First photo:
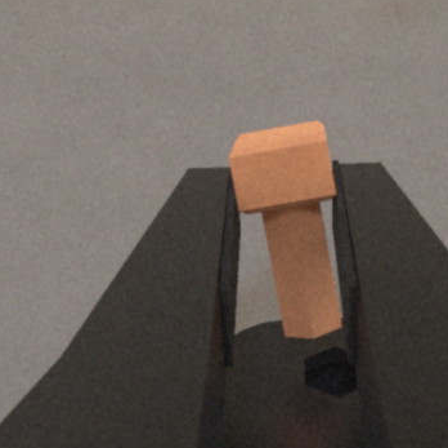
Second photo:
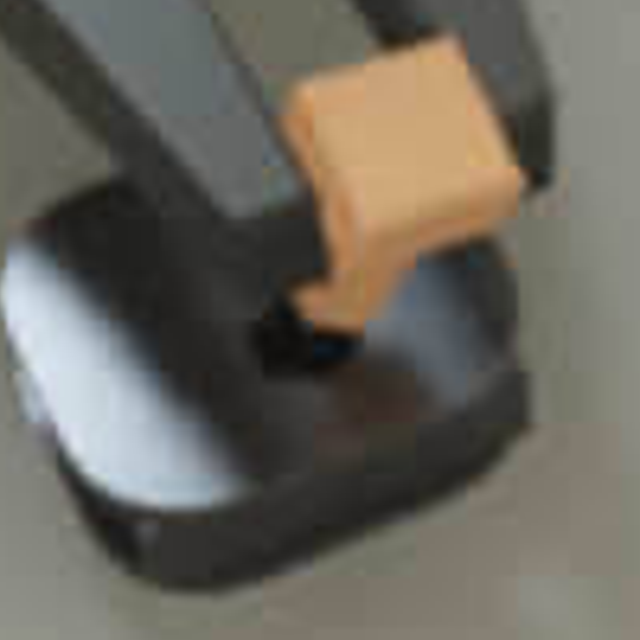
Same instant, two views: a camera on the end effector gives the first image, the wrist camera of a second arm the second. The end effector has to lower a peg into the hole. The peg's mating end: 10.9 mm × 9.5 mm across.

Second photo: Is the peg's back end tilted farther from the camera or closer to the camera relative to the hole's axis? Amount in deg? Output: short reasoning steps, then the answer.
Tip at (340, 281)
30 mm back along its center line: (406, 145)
If it were straight, that would be at (316, 84)
The difference has a component of 59.8 px closer to the camera
At about 8.88 px/mm, that's 59.8 / 8.88 = 6.7 mm
Its back end leans asin(6.7 / 30) = 13° that way, so its tip points farther from the camera
So: closer, 13 degrees

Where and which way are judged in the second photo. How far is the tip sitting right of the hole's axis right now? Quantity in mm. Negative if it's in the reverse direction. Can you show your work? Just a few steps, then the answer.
Tip at (340, 281), hole at (304, 335)
Gap along the axis ≈ 8.6 mm
Pushed straight in, it lands at (346, 331)
Its miss has a component of 41.6 px right
Scale that way ≈ 10.09 px/mm
Offset = 41.6 / 10.09 = 4.1 mm
So: 4.1

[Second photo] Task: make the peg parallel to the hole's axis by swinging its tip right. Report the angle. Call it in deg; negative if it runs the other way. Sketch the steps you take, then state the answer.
Tip at (340, 281)
30 mm back along its center line: (406, 145)
If it were straight, that would be at (316, 84)
The difference has a component of 80.0 px right
At about 11.41 px/mm, that's 80.0 / 11.41 = 7.0 mm
Its back end leans asin(7.0 / 30) = 13° that way, so its tip points left
So: 13

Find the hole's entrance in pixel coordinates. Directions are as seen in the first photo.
(336, 371)

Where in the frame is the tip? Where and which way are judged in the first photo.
(313, 325)

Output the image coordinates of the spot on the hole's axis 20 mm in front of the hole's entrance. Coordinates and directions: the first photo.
(336, 273)

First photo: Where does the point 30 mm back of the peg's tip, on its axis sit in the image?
(280, 151)

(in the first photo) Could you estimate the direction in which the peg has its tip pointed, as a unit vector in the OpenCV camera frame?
[0.18, 0.97, 0.14]

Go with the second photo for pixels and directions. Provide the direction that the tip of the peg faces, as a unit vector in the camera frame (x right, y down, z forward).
[-0.25, 0.38, 0.89]

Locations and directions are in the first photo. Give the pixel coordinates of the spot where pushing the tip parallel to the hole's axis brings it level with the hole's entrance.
(313, 365)

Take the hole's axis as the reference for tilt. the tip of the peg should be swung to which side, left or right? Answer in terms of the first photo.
left

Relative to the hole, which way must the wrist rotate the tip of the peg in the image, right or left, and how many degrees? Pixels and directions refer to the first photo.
Left, 10 degrees
